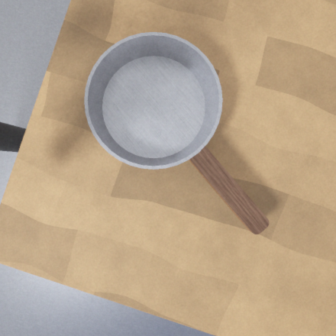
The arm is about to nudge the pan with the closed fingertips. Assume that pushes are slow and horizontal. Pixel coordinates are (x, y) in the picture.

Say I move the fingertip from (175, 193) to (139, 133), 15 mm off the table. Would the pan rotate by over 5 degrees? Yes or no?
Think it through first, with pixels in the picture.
In the picture, it goes mostly up.
The center of mass is at (158, 110).
The push's line passes left of the center of mass.
Pushing up, left of the center of mass, turns it clockwise.
Answer: Yes
